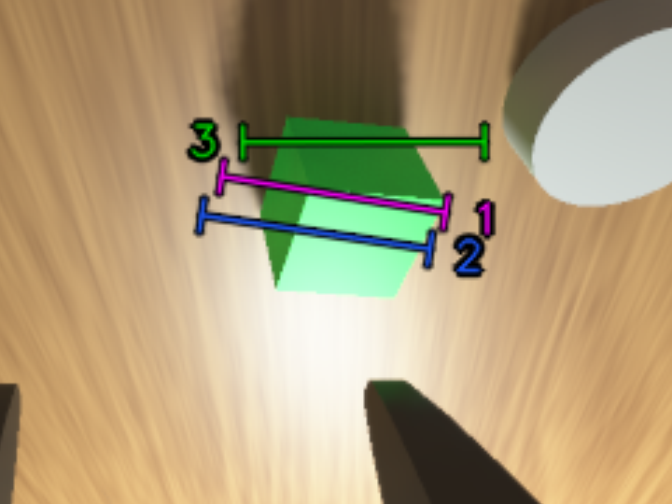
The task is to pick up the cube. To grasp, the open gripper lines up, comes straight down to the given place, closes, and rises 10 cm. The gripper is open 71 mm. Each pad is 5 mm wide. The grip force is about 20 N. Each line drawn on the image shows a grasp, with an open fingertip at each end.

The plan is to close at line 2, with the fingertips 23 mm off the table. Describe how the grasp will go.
It's held firmly, and lifts cleanly.
